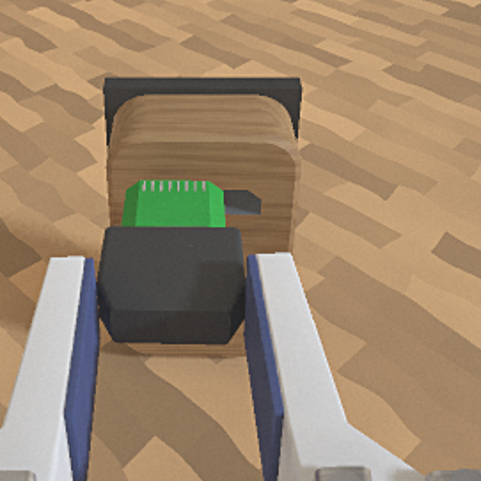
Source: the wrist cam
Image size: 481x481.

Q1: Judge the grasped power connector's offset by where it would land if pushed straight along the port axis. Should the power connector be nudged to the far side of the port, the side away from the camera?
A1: Yes
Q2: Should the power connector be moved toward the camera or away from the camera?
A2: away from the camera
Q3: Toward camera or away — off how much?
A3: 9.6 mm toward the camera.
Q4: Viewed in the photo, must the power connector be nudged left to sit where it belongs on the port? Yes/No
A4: No
